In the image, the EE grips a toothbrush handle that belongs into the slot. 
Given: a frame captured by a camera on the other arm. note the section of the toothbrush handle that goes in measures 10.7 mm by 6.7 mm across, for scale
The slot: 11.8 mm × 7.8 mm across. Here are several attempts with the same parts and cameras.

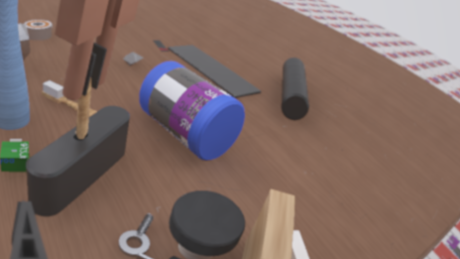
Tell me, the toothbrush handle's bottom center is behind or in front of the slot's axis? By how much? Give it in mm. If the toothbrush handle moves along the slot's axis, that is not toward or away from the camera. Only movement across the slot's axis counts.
in front, 2.4 mm

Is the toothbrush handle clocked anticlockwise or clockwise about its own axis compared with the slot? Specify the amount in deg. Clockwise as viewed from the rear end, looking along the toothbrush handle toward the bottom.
anticlockwise, 17 degrees

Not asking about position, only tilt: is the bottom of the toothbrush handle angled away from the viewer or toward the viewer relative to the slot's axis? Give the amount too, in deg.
0 degrees

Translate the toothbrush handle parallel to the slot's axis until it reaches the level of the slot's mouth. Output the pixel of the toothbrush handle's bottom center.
[81, 137]

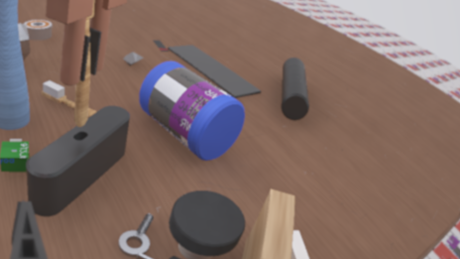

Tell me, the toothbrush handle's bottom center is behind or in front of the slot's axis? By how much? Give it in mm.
in front, 0.1 mm

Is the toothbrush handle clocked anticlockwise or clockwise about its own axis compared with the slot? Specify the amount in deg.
0 degrees

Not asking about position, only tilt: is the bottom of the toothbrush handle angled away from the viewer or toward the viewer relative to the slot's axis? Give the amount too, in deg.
0 degrees

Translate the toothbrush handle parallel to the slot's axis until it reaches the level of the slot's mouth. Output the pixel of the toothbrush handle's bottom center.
[80, 135]

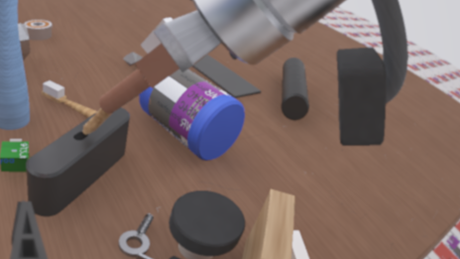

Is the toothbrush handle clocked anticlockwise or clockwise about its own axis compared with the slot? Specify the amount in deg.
clockwise, 6 degrees

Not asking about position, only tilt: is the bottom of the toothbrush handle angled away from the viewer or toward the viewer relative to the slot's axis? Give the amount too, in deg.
away, 16 degrees

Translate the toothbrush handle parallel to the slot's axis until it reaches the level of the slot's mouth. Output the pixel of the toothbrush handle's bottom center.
[86, 135]

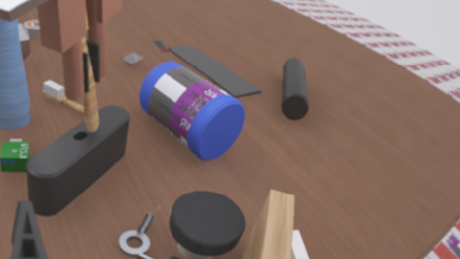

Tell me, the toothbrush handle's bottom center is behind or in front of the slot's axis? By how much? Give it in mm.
behind, 6.7 mm

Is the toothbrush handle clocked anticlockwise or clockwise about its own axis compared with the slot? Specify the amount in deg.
0 degrees

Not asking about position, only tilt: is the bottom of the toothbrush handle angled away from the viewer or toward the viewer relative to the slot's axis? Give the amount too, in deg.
away, 4 degrees

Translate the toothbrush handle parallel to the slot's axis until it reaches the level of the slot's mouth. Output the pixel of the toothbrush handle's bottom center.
[93, 131]
